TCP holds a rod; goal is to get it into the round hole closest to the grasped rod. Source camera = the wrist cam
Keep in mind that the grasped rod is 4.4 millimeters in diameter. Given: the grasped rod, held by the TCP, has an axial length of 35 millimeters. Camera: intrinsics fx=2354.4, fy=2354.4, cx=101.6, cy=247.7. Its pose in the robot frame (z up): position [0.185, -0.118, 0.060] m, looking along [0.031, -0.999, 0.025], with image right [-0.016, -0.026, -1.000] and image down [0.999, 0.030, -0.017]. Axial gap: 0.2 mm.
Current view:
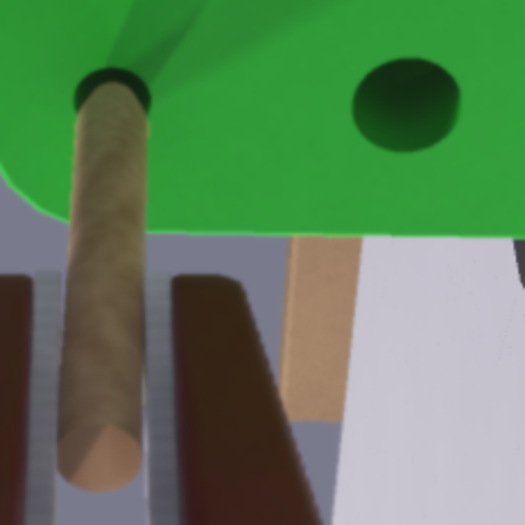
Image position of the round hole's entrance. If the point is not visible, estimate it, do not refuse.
[112, 101]
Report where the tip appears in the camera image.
[112, 102]
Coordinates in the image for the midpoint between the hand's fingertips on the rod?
[102, 301]
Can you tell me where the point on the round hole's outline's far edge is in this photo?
[110, 134]
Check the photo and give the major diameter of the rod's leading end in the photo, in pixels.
46
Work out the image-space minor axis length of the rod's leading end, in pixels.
39
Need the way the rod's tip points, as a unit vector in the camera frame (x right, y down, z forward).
[0.02, -0.56, 0.83]
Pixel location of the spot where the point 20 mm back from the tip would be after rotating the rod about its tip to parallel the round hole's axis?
[103, 283]
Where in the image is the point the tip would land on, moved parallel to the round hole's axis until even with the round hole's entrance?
[113, 101]
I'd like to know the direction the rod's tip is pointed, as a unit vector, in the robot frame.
[-0.53, -0.85, 0.01]
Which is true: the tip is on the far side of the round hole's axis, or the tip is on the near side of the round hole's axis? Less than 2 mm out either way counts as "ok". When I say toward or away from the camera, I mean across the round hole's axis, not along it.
ok
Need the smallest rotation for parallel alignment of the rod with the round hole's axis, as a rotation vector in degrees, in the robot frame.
[0, 0, 0]
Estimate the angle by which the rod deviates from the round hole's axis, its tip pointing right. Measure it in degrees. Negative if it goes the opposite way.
0
